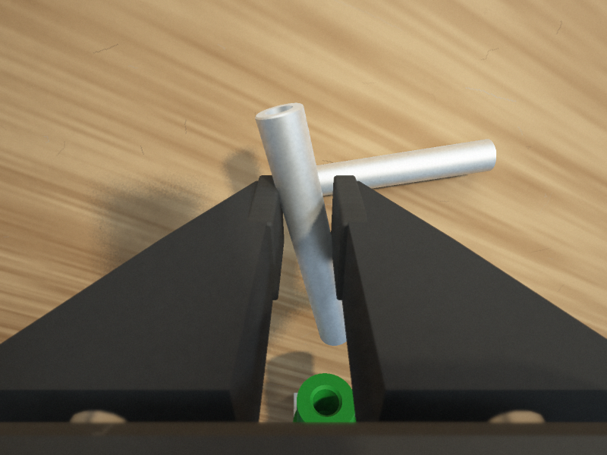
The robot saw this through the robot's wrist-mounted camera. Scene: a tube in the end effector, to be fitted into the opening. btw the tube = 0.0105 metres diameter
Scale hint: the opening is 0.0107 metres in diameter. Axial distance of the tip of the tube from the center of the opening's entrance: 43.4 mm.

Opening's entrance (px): (326, 400)
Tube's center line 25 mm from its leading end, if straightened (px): (339, 272)
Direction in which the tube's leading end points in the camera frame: [0.21, 0.83, 0.52]
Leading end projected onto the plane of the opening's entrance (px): (330, 404)
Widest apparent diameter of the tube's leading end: 32 px
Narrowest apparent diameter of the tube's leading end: 26 px
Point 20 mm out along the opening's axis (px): (327, 370)

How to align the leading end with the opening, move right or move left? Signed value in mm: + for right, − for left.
-1.8

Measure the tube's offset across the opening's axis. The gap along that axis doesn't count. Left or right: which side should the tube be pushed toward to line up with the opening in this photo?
left
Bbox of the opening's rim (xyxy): [312, 387, 339, 413]
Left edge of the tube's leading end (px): (319, 332)
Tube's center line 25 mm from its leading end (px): (320, 273)
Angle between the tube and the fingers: 90.7°

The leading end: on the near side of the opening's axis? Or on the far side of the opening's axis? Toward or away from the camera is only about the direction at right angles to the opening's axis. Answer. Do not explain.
Near side

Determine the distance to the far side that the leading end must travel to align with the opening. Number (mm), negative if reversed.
+1.7
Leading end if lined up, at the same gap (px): (330, 327)
